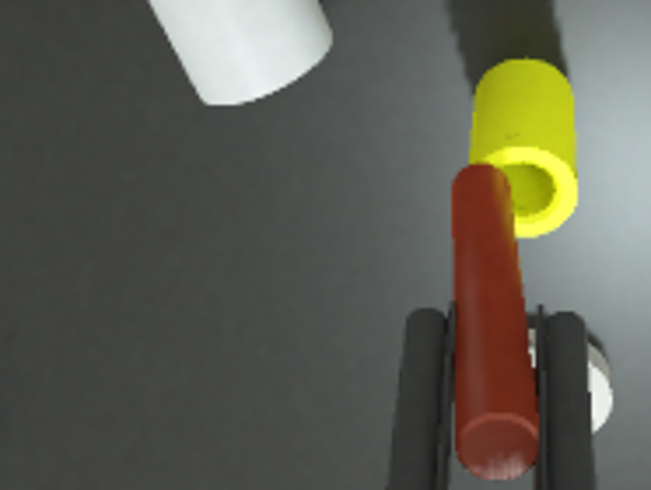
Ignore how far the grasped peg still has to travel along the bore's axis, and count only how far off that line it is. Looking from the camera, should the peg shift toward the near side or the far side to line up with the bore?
Far side
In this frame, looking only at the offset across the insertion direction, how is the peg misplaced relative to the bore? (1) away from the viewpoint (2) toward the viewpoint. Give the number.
2
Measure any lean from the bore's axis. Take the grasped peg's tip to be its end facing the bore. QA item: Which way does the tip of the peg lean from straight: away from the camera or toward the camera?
The tip leans 11.5° away from the camera.
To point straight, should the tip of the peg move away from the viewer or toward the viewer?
toward
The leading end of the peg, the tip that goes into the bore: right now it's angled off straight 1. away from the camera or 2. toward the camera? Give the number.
1
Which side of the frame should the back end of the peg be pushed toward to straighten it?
Left
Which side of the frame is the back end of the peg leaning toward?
Right
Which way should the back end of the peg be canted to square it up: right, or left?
It should be canted left.
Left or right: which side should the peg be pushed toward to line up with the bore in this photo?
right
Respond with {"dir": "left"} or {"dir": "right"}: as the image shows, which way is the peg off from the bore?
{"dir": "left"}
